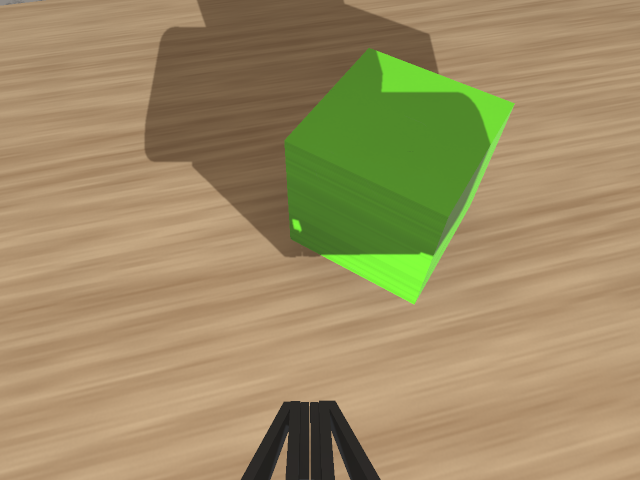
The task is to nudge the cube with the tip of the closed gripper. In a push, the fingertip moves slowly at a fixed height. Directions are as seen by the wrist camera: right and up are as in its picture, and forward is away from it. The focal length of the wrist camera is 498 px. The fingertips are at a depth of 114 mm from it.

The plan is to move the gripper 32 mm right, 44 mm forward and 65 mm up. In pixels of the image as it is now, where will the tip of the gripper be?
(413, 157)

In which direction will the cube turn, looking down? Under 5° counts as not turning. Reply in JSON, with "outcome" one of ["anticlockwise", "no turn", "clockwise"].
{"outcome": "anticlockwise"}

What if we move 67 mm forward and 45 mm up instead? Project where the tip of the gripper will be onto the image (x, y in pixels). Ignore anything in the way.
(313, 223)

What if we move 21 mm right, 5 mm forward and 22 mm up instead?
(398, 311)

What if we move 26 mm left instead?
(195, 408)

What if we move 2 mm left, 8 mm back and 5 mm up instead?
(297, 395)

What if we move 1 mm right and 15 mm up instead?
(311, 341)

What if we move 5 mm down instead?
(309, 431)

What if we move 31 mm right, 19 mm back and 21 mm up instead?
(471, 333)
